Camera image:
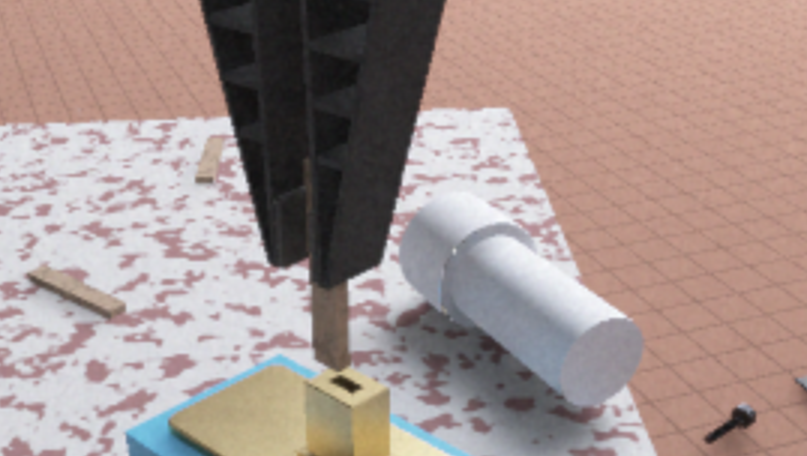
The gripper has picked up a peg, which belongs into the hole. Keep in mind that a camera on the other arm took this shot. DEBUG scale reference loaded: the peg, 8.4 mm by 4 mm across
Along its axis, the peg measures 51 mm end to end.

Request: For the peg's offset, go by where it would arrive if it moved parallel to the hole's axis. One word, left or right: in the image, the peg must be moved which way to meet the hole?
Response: right
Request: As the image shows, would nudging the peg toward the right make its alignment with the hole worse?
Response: No
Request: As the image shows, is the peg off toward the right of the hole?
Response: No
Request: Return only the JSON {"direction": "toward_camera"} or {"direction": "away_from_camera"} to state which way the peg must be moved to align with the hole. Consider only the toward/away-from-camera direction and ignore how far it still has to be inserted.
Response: {"direction": "away_from_camera"}
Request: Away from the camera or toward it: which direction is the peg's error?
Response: Toward the camera.
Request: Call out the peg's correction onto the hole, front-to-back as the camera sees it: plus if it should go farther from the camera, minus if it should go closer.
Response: +4 mm
